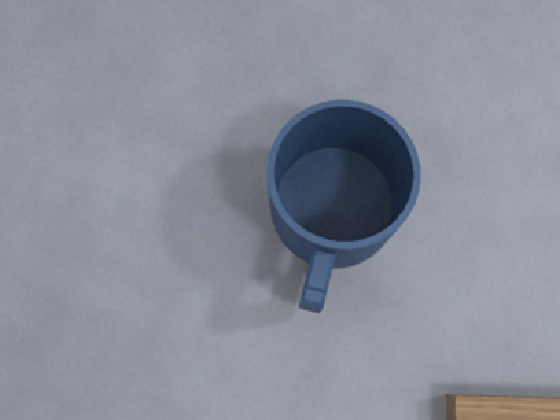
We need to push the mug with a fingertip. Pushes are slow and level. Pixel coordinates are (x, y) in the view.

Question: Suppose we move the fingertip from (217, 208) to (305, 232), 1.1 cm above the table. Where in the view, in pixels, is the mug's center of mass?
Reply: (334, 203)

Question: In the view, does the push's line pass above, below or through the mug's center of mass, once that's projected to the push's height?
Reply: Below it

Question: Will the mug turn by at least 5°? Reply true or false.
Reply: true
